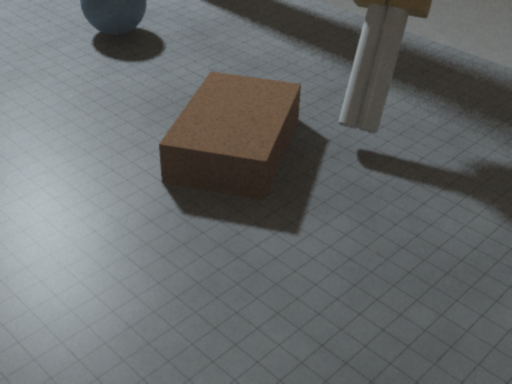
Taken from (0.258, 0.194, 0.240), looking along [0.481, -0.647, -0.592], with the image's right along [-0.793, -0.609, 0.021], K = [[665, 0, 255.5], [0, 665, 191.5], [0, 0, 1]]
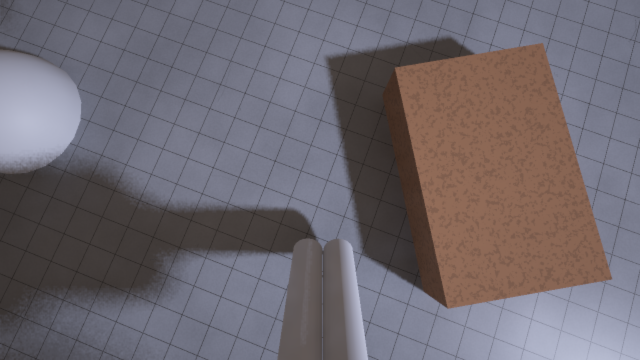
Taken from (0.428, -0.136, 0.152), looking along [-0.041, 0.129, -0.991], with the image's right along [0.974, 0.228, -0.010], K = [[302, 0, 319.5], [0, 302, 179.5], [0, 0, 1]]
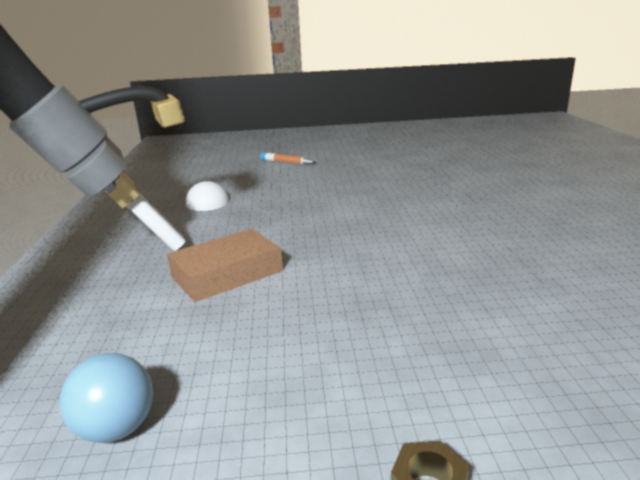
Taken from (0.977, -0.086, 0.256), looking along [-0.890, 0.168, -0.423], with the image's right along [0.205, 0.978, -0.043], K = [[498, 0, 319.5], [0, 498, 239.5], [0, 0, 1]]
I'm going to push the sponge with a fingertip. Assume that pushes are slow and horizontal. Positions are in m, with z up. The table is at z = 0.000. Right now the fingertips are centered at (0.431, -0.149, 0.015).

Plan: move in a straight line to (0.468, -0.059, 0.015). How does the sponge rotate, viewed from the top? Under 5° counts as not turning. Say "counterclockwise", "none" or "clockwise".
clockwise
